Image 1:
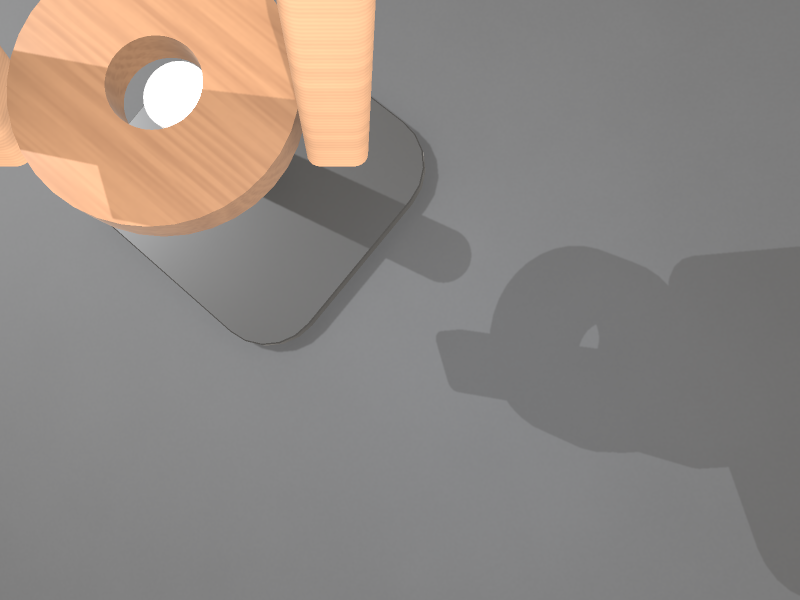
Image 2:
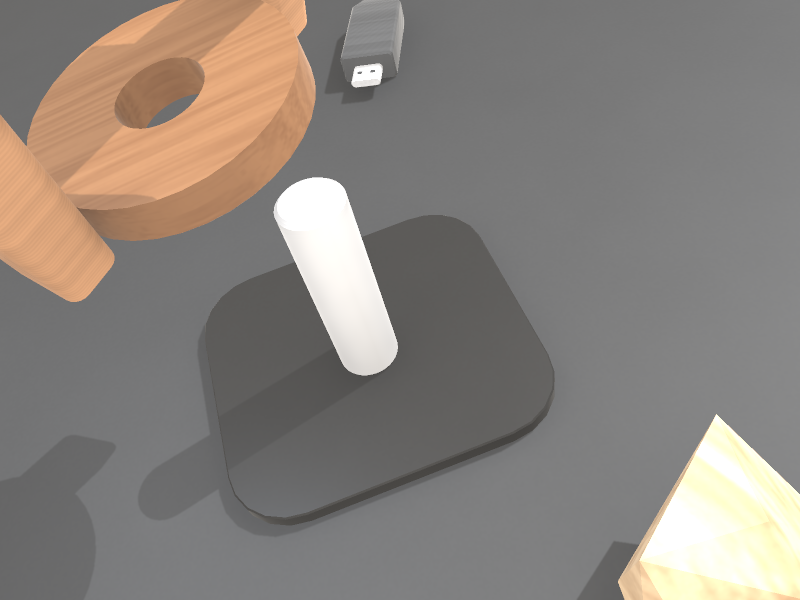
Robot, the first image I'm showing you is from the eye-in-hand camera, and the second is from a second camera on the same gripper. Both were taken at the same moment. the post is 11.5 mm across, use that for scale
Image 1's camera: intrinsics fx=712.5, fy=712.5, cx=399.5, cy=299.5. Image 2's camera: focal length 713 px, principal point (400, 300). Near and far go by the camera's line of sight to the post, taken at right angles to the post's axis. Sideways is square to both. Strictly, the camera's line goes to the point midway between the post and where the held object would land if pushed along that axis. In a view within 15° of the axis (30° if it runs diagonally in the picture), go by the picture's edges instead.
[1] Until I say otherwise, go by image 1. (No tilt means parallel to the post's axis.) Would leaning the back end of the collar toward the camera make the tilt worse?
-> Yes
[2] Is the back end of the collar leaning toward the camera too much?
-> Yes
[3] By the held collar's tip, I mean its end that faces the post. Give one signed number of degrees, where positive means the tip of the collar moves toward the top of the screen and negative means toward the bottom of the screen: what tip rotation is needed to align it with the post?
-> 5
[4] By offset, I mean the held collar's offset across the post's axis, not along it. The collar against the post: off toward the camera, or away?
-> toward the camera
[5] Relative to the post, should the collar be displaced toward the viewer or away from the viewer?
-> Away from the viewer
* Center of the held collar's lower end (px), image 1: (169, 101)
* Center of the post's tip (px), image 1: (174, 92)
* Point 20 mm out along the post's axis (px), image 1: (108, 35)
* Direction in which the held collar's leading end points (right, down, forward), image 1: [0.00, 0.11, 0.99]
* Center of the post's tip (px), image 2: (308, 199)
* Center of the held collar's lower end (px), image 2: (184, 127)
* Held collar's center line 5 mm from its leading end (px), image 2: (164, 99)
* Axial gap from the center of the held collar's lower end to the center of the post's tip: 17.6 mm
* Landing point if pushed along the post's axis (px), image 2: (233, 220)
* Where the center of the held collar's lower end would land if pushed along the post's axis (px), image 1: (219, 143)
